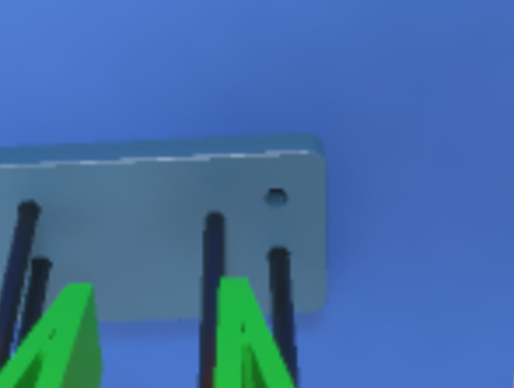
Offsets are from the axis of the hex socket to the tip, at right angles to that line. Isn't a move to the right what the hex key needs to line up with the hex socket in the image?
Yes
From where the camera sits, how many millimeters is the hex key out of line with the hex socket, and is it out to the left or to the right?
11 mm, to the left
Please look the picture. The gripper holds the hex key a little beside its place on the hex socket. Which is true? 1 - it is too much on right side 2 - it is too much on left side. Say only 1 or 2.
2
